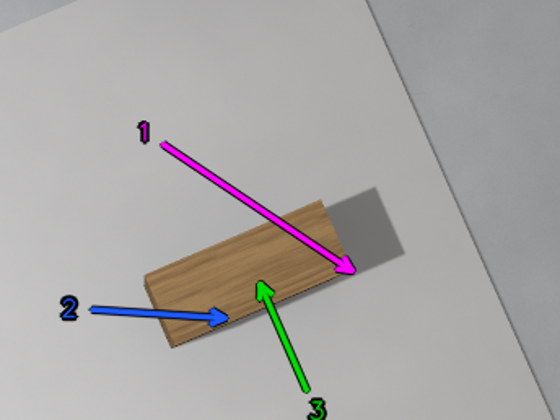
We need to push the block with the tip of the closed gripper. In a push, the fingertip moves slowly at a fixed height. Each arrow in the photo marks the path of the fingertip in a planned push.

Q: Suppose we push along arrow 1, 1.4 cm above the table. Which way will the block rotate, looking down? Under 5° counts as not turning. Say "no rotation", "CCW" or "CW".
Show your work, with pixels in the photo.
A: The push goes from [163, 144] to [352, 270].
In the photo, it goes mostly right.
The center of mass is at [242, 278].
The push's line passes above the center of mass.
Pushing right, above the center of mass, turns it clockwise.
Answer: CW
